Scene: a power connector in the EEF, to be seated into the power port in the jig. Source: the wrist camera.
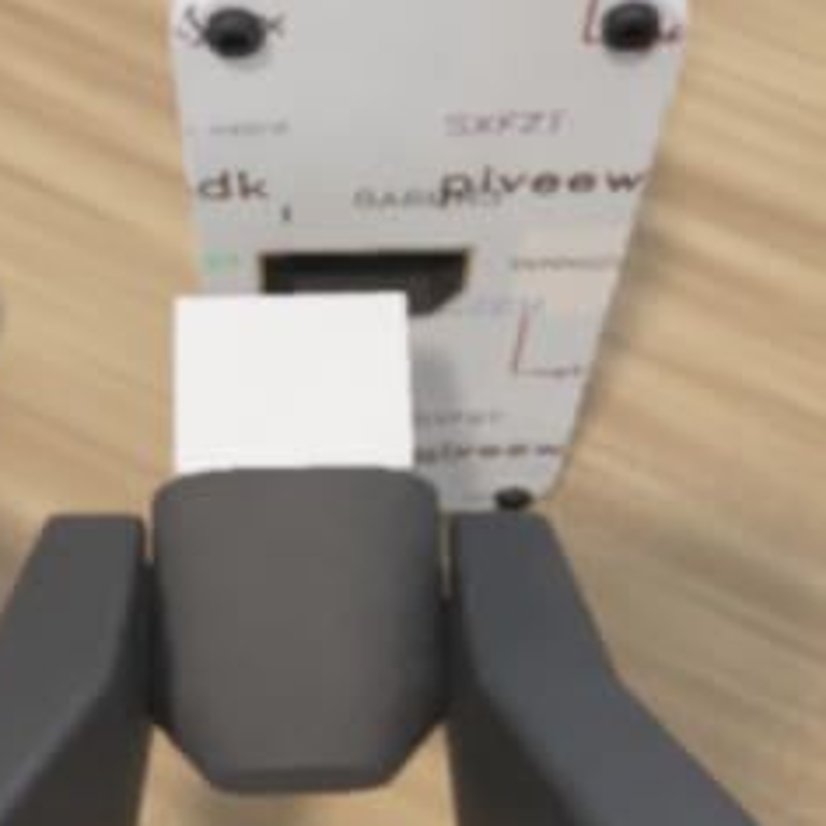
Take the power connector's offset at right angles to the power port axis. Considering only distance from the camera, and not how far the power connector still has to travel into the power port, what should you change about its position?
Move it farther from the camera
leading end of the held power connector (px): (291, 329)
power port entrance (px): (363, 285)
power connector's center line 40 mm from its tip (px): (300, 742)
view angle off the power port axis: 58°
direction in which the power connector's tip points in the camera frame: [-0.03, -0.92, 0.38]
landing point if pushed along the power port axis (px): (289, 203)
